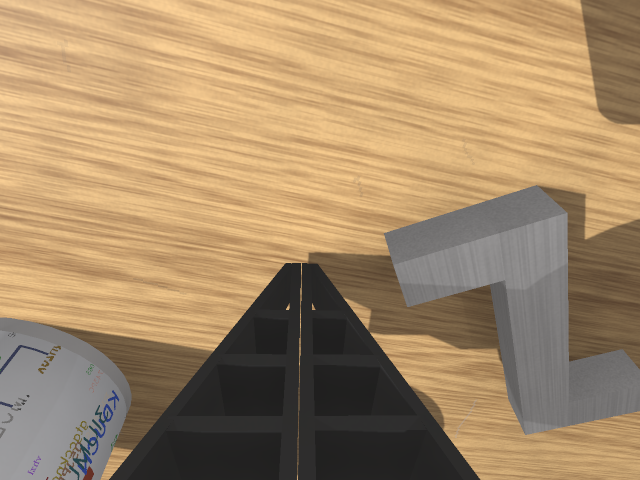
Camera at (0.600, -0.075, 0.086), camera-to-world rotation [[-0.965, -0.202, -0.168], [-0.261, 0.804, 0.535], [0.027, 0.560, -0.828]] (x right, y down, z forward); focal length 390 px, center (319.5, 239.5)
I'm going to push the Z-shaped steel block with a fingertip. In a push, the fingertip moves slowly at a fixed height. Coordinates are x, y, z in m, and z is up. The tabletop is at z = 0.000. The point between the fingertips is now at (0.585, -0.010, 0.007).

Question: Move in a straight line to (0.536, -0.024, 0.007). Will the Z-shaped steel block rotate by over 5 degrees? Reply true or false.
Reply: true
